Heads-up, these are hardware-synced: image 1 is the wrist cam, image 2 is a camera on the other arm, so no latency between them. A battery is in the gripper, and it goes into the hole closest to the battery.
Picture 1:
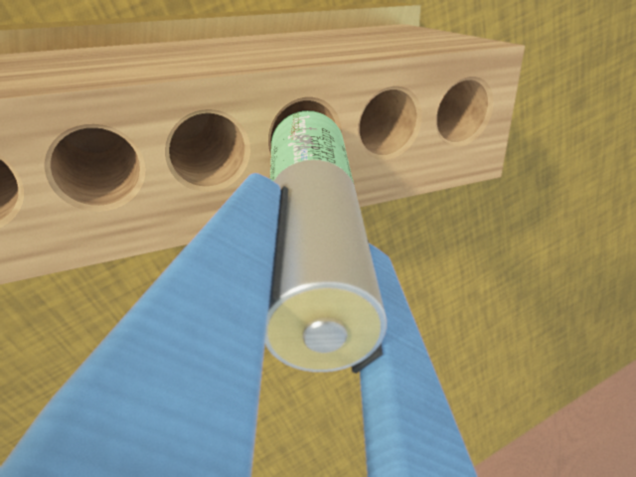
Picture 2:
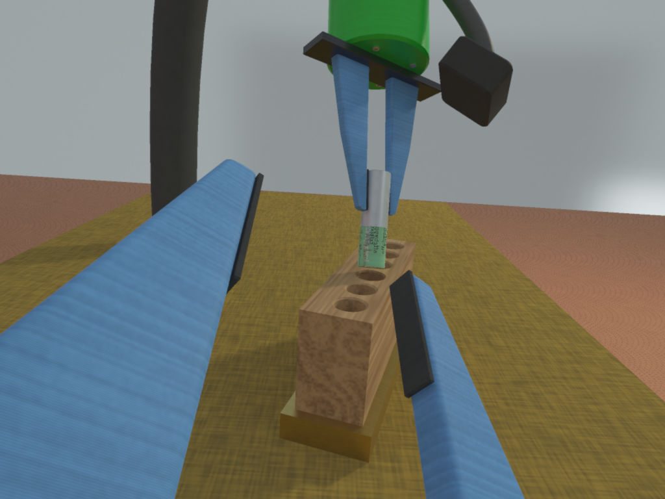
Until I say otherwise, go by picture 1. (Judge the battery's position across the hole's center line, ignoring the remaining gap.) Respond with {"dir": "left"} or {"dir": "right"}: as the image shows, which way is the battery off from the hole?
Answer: {"dir": "left"}

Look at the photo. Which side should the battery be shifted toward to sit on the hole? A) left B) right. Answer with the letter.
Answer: B

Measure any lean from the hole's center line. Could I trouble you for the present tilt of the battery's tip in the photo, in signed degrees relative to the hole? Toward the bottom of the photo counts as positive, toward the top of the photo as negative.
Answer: -6°

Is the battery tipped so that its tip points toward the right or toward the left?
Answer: Its tip points toward the right.

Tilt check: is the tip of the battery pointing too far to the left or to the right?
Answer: right
